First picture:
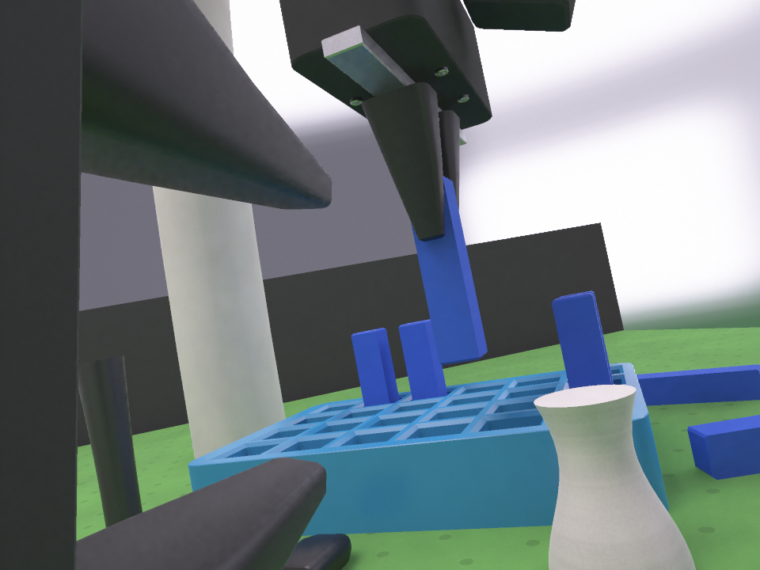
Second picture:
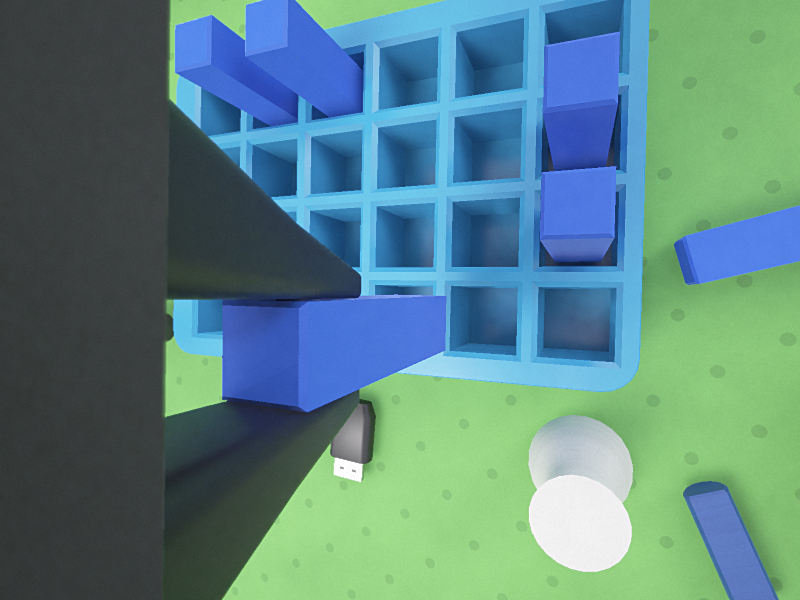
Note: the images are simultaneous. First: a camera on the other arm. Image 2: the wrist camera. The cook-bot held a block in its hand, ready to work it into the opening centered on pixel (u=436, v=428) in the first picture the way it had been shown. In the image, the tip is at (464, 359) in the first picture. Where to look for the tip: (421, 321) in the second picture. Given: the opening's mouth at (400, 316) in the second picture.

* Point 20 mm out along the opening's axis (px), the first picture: (426, 379)
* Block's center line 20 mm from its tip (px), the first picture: (454, 309)
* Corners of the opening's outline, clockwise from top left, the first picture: (399, 438), (418, 424), (470, 418), (457, 432)
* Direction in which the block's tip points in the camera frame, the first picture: [0.19, 0.98, -0.04]
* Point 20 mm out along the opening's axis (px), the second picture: (377, 319)
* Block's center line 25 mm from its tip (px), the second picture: (387, 328)
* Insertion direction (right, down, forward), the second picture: [0.38, -0.01, 0.93]
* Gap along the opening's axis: 25.6 mm
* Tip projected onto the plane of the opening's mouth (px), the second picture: (445, 318)
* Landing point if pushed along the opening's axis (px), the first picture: (477, 423)
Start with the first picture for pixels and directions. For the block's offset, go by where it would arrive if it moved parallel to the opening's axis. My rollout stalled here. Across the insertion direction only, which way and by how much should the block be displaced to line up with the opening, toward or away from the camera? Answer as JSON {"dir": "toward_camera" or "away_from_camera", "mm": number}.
{"dir": "away_from_camera", "mm": 4.7}
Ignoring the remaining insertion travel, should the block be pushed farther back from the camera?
Yes.
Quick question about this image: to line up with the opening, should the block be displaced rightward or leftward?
It should be displaced leftward.
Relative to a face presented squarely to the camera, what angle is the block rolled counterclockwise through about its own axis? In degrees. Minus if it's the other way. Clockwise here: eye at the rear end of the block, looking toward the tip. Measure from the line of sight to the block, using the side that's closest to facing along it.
-14
